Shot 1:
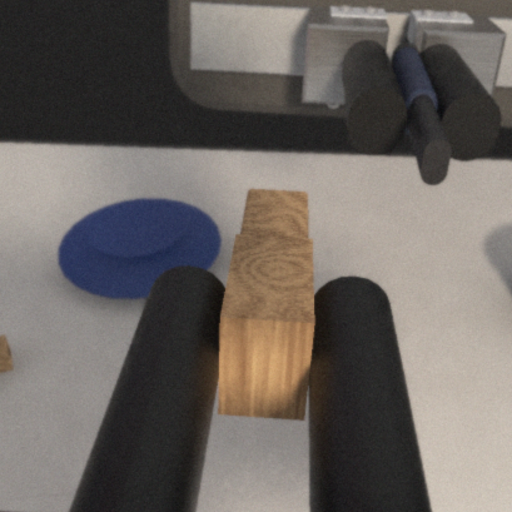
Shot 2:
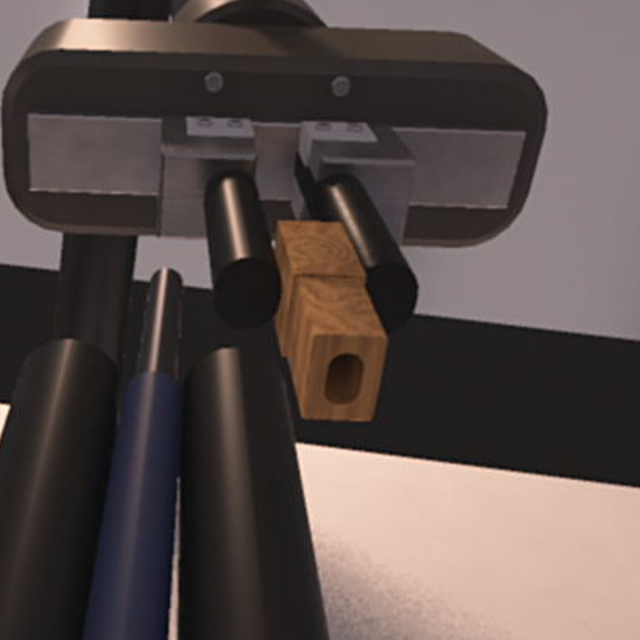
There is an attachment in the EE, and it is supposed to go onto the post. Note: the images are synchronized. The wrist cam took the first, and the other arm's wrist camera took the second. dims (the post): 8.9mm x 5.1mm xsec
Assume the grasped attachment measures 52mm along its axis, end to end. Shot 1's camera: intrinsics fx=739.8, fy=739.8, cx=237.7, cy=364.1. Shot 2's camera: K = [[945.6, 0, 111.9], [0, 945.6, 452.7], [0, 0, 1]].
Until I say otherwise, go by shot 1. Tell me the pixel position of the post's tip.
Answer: x=435, y=162
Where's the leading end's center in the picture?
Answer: x=275, y=226
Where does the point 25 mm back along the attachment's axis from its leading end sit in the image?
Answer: x=271, y=284
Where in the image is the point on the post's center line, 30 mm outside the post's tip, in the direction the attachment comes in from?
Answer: x=455, y=223
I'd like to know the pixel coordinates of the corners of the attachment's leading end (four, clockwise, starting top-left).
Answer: x=247, y=187, x=308, y=191, x=302, y=264, x=244, y=260
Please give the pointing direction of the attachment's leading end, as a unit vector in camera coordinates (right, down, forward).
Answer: [0.07, -0.55, 0.83]
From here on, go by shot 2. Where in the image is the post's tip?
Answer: x=165, y=295
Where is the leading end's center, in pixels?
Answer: x=343, y=379
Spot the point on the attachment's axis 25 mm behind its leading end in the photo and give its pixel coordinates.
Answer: x=322, y=315
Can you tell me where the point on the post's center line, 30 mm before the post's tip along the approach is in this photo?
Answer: x=173, y=228
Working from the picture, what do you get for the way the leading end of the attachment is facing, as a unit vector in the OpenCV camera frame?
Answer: [-0.05, 0.54, -0.84]
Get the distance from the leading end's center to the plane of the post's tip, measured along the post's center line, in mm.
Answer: 3.2
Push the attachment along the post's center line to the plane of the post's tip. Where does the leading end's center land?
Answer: x=346, y=389
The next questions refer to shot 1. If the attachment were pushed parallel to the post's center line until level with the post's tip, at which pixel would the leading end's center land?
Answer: x=276, y=220
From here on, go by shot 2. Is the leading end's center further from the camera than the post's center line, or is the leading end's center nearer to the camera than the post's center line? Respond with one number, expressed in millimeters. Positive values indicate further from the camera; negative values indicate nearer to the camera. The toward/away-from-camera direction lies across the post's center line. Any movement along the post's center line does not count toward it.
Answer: 19.3
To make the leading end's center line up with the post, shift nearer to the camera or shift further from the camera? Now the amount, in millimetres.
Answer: 19.3 mm nearer
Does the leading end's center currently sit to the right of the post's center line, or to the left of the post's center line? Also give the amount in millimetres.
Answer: 26.6 mm right
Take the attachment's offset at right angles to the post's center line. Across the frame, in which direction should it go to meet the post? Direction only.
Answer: left
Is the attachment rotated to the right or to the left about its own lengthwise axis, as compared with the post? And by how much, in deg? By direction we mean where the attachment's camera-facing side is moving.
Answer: 0 deg
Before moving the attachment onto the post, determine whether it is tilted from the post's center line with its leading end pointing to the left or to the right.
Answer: Right
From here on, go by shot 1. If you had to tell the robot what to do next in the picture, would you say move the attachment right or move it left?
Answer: I'd say move it right.
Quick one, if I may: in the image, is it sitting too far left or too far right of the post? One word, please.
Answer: left
